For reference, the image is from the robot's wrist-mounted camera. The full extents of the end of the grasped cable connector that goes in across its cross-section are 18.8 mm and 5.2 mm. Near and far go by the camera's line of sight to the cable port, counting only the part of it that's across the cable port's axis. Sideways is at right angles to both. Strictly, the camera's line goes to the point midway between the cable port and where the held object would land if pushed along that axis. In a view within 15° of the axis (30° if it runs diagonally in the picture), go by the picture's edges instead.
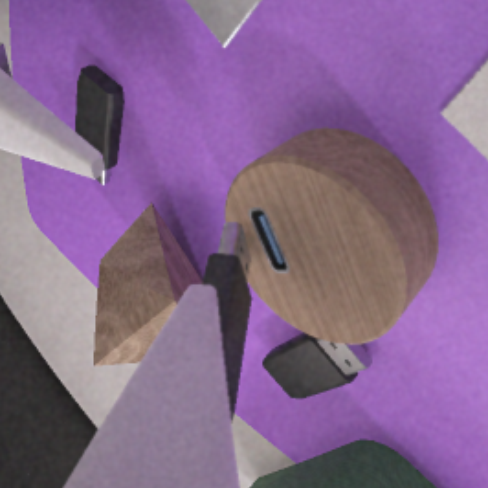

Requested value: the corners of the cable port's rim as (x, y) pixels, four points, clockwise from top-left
(249, 211), (263, 209), (289, 270), (274, 270)
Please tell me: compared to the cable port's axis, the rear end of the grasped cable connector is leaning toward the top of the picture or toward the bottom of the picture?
Down
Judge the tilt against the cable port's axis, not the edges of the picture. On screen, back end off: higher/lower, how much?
Lower, 33°
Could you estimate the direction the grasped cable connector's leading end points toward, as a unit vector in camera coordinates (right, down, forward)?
[0.09, -0.82, 0.56]
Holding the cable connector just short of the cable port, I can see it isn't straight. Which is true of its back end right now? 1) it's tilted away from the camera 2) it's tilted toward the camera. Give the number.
2
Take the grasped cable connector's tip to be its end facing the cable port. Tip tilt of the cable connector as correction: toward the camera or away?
As correction, the tip should be tilted 6° toward the camera.
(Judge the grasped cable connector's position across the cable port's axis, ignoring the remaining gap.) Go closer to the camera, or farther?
Closer.
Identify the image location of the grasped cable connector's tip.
(238, 242)
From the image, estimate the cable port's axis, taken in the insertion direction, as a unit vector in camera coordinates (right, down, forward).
[0.57, -0.50, 0.65]
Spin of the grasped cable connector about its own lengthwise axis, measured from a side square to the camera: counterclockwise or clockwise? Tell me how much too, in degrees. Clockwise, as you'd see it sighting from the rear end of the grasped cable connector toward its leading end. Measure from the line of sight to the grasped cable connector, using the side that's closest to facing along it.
16° counterclockwise
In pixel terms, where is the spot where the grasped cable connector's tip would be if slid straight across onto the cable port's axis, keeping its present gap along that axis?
(257, 250)
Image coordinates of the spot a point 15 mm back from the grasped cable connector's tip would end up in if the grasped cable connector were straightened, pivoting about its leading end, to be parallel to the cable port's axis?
(201, 270)
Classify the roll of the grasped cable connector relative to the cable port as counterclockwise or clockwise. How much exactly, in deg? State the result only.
27° clockwise
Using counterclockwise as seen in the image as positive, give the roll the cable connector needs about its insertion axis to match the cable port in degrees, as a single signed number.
27
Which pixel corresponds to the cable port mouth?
(269, 241)
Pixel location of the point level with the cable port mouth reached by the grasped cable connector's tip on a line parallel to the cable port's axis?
(250, 233)
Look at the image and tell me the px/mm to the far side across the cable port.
2.2
